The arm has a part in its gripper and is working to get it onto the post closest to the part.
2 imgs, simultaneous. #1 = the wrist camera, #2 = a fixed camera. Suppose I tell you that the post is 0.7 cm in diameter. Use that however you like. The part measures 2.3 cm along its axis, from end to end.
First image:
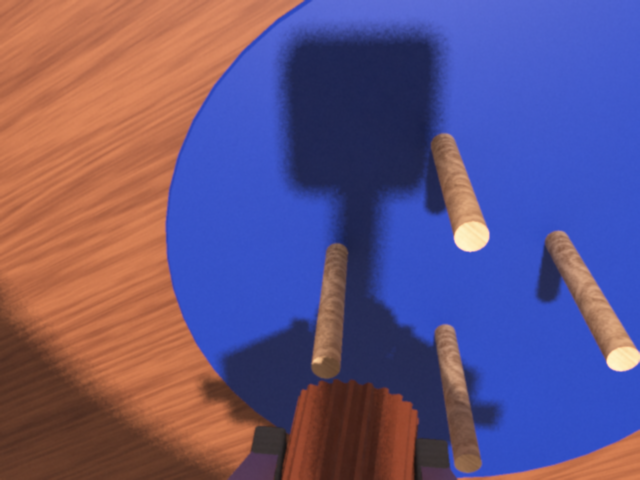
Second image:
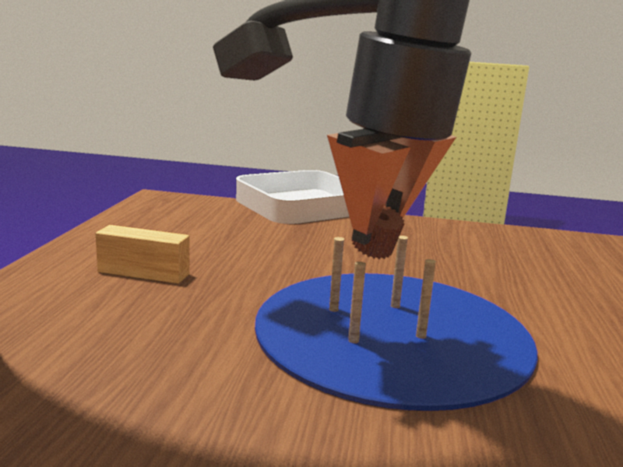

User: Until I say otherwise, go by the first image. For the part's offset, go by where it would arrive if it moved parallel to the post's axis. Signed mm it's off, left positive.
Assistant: -8.1 mm

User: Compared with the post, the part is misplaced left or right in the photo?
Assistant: Right

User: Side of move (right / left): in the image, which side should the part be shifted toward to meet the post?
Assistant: Left

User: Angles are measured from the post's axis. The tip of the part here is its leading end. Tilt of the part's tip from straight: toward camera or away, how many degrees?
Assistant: Toward, 20°

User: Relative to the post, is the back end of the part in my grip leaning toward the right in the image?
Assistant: No

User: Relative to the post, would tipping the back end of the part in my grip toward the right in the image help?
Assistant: Yes

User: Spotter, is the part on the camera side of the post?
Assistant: No

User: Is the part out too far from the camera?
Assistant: Yes
